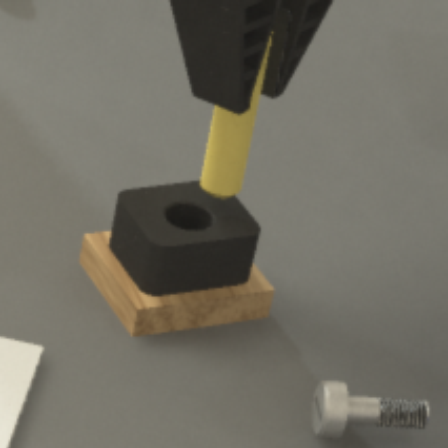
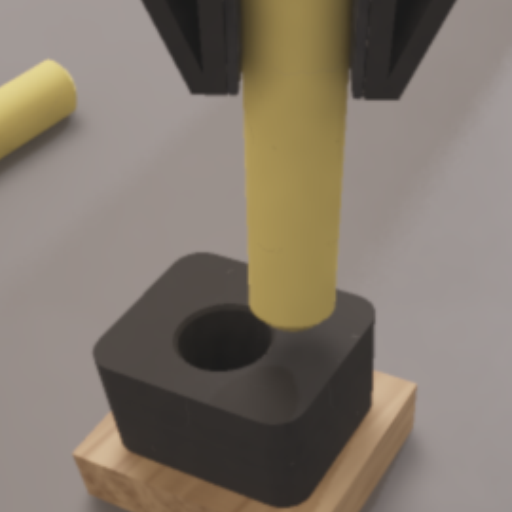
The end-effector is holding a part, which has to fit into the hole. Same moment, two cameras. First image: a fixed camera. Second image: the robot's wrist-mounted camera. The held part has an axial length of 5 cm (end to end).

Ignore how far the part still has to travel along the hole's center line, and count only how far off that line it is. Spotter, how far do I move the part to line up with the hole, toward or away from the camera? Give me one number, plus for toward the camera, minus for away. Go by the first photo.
+7.7 mm

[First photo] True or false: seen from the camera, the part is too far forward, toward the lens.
False

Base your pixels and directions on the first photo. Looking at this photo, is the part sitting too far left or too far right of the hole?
It's sitting too far right.

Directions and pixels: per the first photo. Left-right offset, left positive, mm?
-6.9 mm

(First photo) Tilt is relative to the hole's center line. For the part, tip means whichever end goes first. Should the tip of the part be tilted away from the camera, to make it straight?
Yes

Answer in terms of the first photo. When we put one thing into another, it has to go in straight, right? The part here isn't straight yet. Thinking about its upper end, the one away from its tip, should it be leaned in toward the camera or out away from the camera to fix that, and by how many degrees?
In toward the camera, 5.7 degrees.

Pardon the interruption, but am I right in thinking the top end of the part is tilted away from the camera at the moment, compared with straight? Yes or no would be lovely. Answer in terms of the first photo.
Yes
